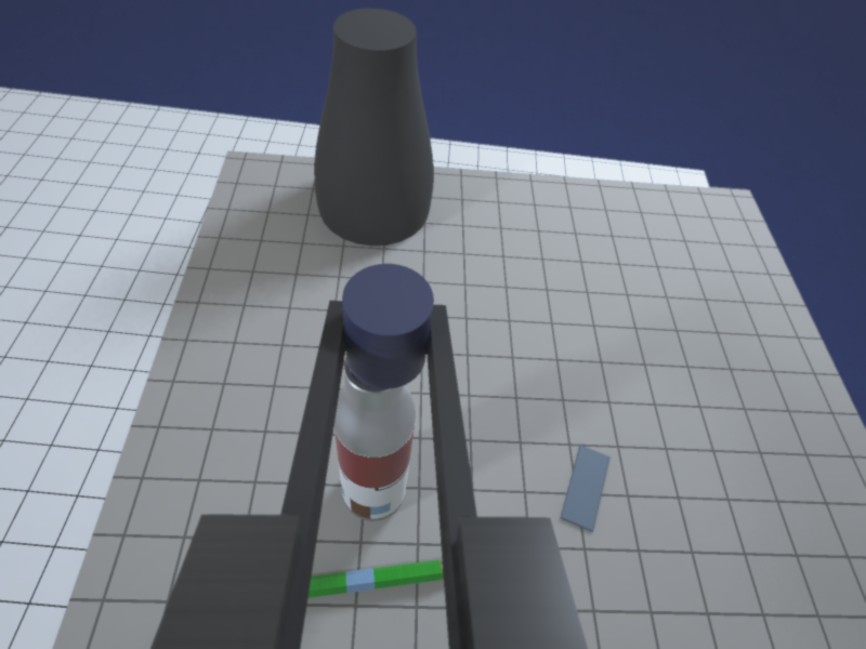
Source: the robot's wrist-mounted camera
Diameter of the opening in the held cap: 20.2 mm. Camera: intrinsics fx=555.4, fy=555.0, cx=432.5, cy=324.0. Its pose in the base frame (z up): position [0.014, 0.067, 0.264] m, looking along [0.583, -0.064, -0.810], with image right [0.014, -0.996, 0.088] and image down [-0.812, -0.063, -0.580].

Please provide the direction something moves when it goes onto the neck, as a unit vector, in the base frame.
[0.00, 0.00, -1.00]
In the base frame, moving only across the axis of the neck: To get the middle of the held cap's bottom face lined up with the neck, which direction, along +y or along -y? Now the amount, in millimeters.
3 mm +y
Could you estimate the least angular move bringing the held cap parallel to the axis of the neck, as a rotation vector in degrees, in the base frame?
[0, 0, 0]
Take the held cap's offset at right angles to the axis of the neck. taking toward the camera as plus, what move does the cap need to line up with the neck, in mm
+1 mm
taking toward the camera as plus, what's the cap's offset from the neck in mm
-1 mm
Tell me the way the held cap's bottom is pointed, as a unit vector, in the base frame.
[0.00, 0.00, -1.00]
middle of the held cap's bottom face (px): (386, 354)
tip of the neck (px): (374, 365)
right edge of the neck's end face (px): (406, 365)
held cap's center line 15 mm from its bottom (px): (387, 326)
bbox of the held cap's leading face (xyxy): [346, 322, 425, 389]
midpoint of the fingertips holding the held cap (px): (387, 321)
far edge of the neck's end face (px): (375, 339)
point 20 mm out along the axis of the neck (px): (375, 328)
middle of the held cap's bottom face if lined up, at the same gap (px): (375, 356)
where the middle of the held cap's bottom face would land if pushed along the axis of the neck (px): (385, 363)
